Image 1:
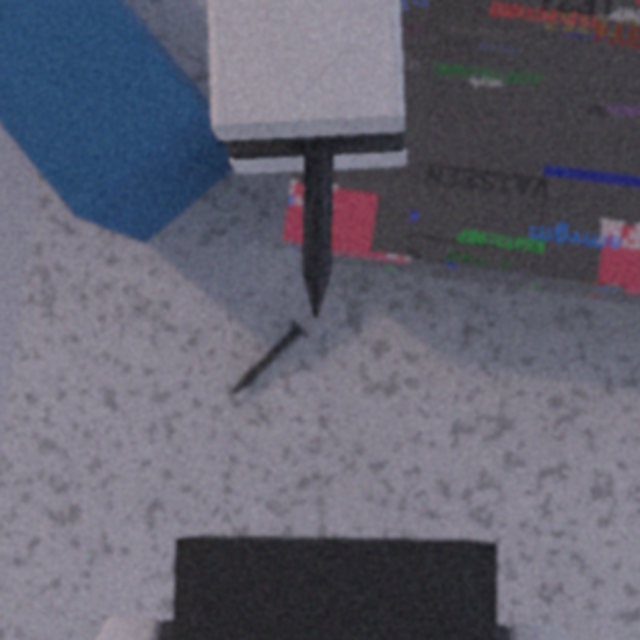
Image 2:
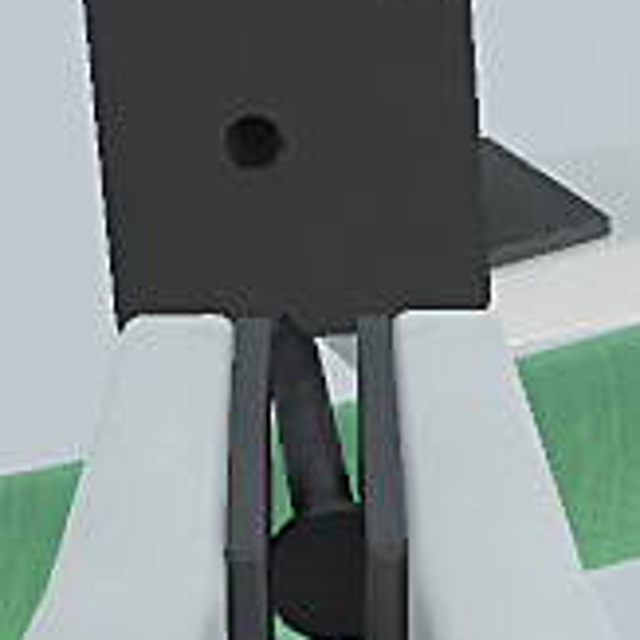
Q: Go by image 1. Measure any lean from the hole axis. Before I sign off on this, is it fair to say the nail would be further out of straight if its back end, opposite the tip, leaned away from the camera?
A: No

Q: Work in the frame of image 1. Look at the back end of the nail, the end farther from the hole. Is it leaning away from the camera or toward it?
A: Toward it

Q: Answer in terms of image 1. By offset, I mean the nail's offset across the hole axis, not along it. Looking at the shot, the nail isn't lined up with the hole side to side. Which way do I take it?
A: Right

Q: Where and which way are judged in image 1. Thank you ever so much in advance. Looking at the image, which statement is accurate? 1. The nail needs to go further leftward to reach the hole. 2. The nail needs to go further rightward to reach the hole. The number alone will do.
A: 2

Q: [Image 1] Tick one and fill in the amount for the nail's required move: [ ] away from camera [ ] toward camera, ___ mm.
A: Away from camera, 2.2 mm

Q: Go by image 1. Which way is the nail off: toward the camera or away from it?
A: Toward the camera, 2.2 mm.
